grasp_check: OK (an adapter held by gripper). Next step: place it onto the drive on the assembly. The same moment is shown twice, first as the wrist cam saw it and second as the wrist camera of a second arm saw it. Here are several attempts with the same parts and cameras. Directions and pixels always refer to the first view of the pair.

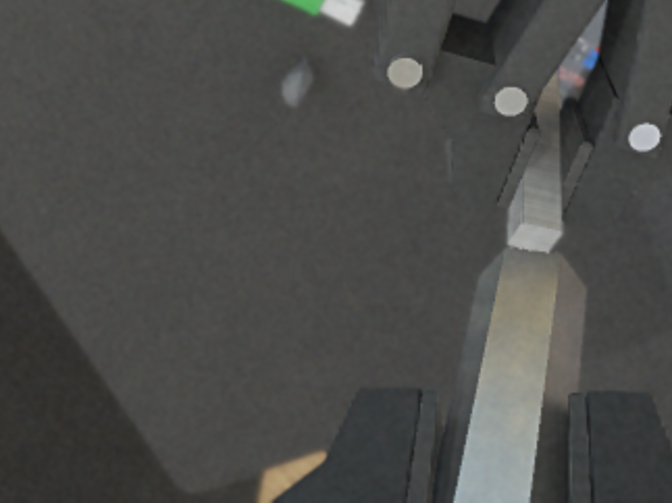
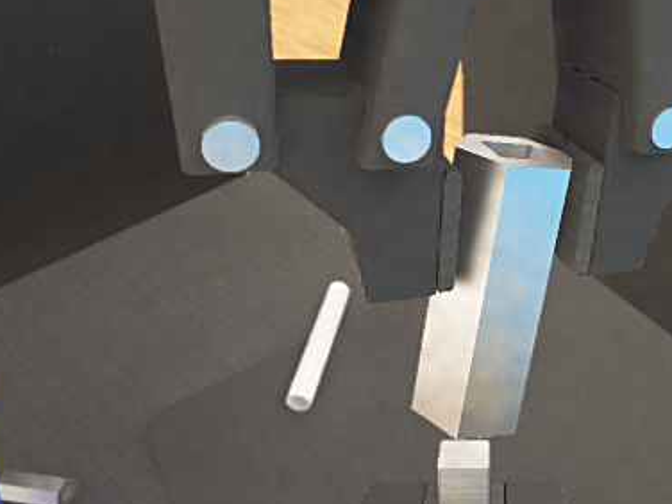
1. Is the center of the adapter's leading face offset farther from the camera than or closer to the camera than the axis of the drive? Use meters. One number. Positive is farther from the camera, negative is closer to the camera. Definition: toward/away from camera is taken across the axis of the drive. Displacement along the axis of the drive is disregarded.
-0.0013
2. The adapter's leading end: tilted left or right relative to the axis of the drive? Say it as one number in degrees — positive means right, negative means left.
+7
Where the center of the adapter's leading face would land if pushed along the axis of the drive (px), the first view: (533, 233)
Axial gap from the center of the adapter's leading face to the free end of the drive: 0.0073 m

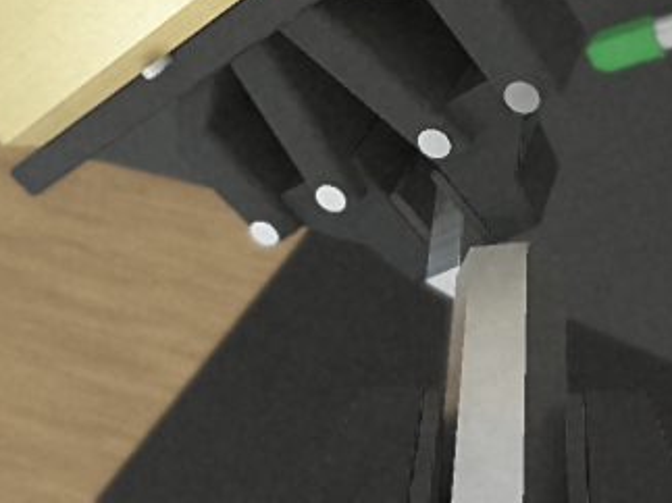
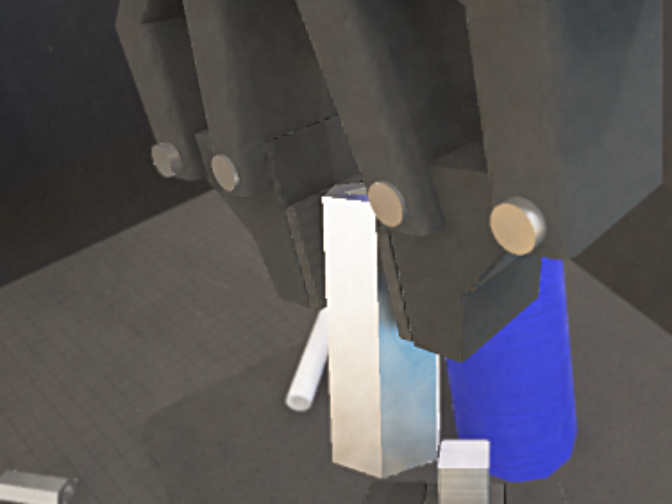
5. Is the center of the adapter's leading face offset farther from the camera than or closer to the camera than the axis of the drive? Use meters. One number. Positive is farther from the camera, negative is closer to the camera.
-0.0066
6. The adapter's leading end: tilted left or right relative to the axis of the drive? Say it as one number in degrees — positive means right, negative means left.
0
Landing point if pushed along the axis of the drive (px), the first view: (509, 260)
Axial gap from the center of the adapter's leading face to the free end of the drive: 0.0012 m

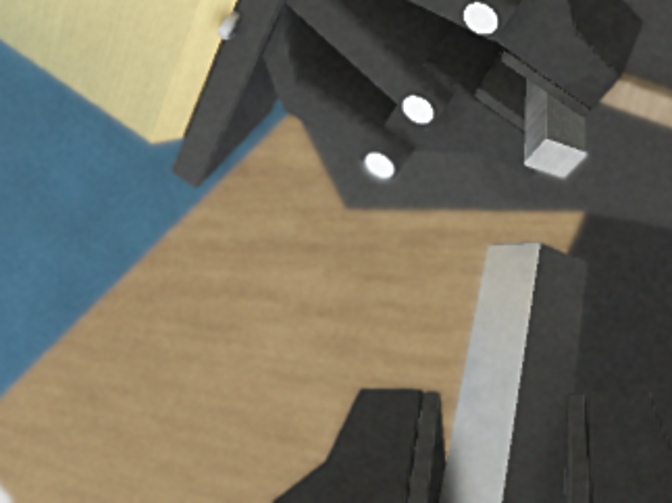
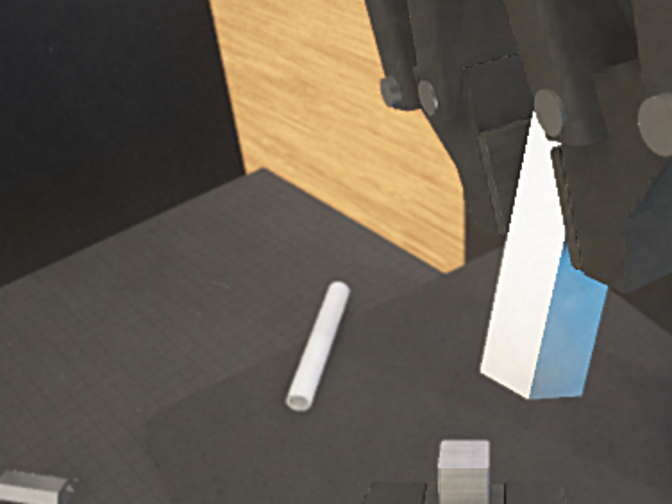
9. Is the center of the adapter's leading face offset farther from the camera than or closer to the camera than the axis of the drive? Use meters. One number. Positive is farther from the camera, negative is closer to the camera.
+0.0086
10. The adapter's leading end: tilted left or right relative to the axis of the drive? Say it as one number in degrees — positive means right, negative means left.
+8
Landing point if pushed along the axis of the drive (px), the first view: (536, 196)
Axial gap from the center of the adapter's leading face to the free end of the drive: 0.0104 m

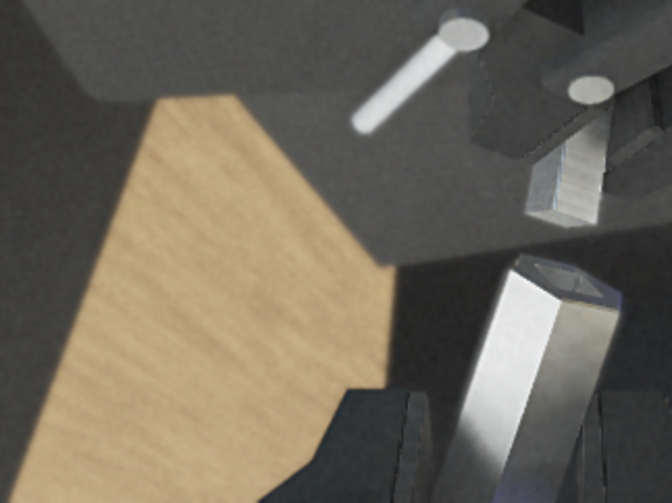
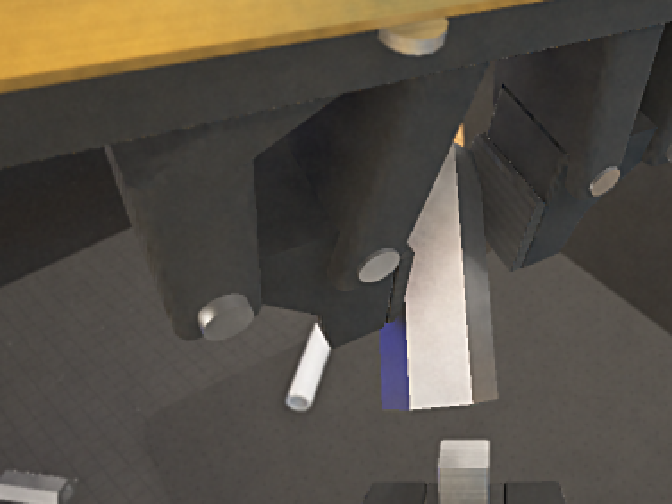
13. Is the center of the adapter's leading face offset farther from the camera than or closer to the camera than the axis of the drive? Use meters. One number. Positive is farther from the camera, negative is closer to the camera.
+0.0022
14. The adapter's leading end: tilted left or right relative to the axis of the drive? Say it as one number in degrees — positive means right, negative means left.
+10
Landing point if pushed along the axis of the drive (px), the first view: (577, 225)
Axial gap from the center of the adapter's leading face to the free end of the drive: 0.0063 m
